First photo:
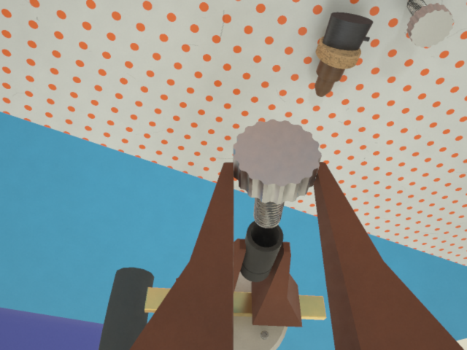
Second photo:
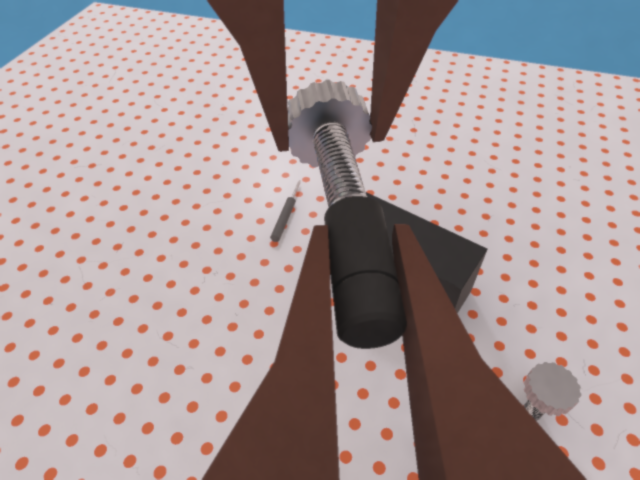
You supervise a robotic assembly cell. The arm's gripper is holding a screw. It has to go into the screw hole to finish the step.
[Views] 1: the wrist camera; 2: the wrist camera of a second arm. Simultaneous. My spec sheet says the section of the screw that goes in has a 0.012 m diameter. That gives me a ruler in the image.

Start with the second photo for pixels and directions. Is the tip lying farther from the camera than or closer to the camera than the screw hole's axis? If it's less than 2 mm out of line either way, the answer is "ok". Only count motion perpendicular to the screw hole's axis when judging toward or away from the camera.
farther
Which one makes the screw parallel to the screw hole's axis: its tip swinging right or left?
left
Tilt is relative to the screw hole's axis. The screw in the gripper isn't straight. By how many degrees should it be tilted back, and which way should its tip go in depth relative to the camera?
2°, tip toward the camera
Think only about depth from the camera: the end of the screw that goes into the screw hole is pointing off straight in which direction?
Away from the camera
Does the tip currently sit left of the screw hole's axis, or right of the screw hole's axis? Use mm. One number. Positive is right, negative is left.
-1
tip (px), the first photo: (267, 216)
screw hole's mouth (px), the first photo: (265, 234)
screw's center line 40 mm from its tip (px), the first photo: (276, 155)
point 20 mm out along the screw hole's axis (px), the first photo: (273, 209)
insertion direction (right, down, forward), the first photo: [-0.09, 0.61, 0.79]
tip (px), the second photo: (349, 208)
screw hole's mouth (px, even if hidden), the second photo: (353, 215)
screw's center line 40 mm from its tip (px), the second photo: (326, 121)
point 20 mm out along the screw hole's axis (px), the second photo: (345, 165)
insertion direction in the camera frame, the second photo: [0.08, 0.78, -0.62]
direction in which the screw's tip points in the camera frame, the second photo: [0.16, 0.78, -0.60]
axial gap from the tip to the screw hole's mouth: 7 mm
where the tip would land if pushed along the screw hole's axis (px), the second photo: (352, 226)
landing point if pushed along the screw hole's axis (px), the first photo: (264, 224)
